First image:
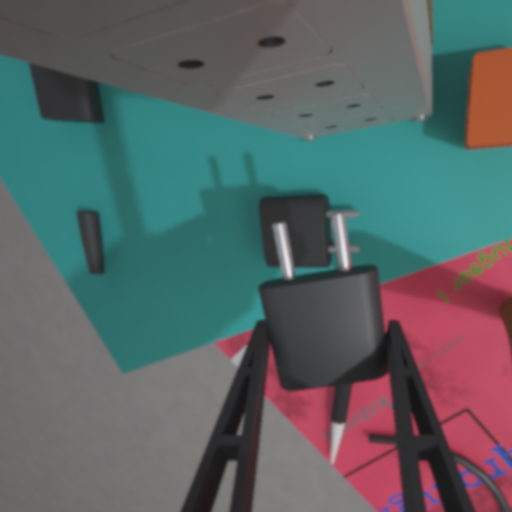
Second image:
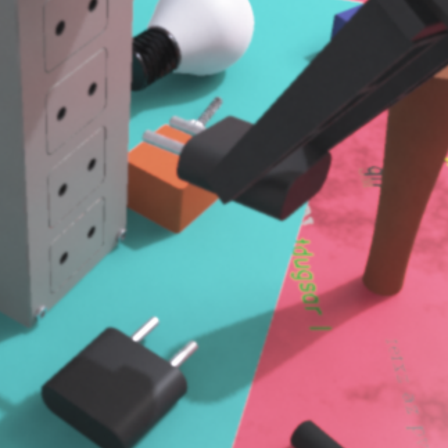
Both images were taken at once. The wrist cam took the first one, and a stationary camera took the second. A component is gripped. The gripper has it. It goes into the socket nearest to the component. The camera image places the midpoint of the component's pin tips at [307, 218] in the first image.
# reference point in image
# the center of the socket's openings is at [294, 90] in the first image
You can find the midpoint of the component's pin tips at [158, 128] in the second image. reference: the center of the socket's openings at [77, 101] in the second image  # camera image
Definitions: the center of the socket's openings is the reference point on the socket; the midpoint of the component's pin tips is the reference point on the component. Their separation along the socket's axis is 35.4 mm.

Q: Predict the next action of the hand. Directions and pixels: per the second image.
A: Swing the component's tail end 2.3° toward the bottom of the picture, pivoting on its leading end. Roll it 16.4° anticlockwise, as seen from its tail end. Move the component 2.9 mm toward the bottom of the picture and 2.4 mm further from the camera. Then guide it straight in.
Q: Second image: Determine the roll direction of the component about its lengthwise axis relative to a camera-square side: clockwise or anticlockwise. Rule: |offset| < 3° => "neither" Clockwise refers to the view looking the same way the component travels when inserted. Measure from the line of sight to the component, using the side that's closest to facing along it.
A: Anticlockwise
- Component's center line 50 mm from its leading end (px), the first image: [331, 360]
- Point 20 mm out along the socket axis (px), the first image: [304, 165]
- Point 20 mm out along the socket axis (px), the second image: [121, 121]
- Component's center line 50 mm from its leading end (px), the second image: [288, 178]
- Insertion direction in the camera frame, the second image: [-0.79, -0.38, 0.48]
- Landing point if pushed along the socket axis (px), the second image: [77, 92]
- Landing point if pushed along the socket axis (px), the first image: [290, 87]
